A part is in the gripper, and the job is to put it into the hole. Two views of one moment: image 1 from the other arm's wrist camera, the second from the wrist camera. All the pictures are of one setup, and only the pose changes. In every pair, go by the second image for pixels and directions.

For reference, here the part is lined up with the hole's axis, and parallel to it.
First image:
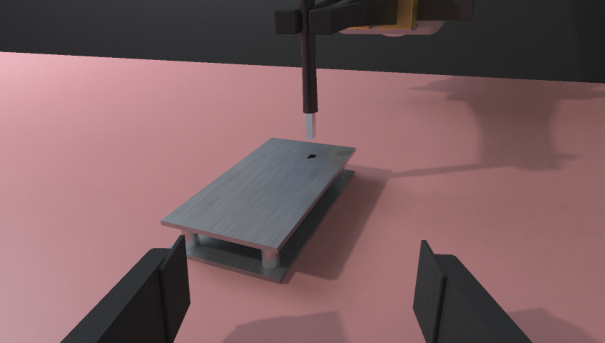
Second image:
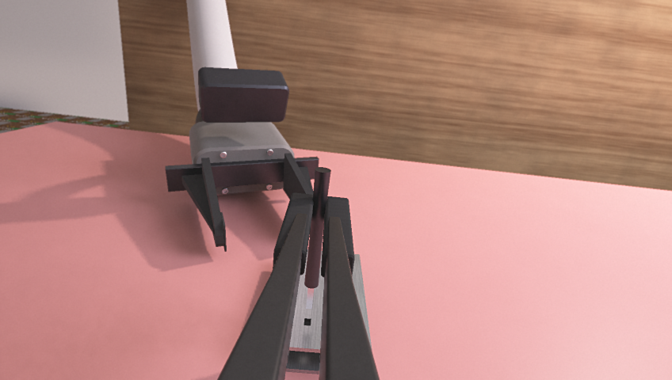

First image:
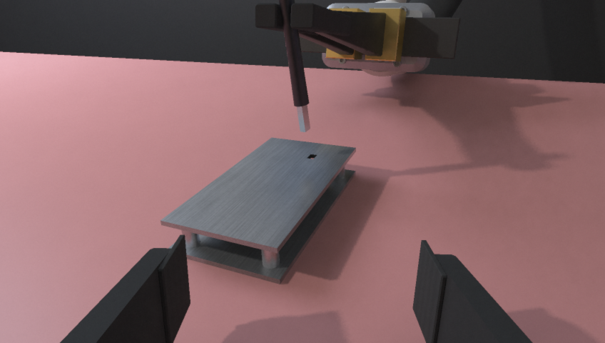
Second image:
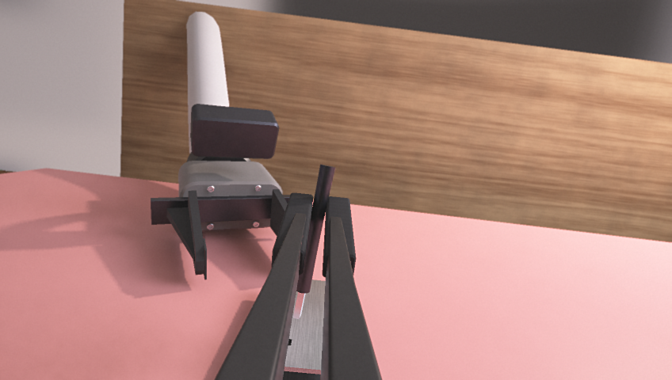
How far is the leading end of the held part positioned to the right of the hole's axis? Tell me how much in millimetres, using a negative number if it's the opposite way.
+2
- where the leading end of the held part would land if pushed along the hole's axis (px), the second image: (294, 342)

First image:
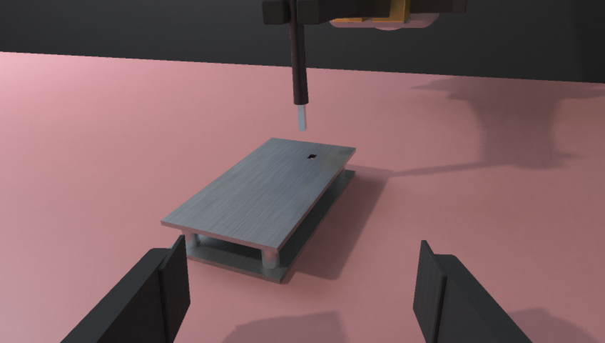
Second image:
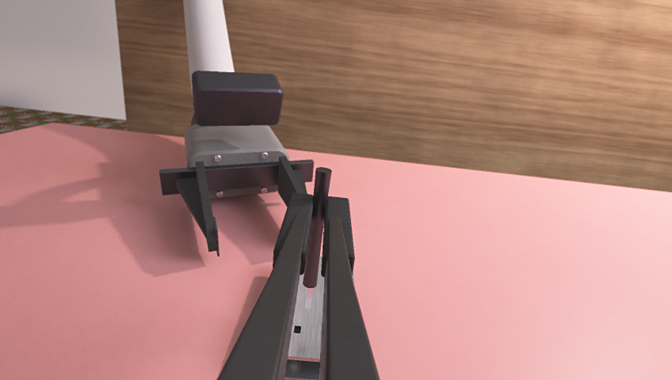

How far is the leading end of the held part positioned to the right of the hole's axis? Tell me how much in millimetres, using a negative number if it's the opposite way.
+3

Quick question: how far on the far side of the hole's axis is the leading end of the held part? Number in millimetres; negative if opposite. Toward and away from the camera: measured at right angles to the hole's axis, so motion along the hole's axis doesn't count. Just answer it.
+1
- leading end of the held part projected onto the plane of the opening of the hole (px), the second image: (304, 328)
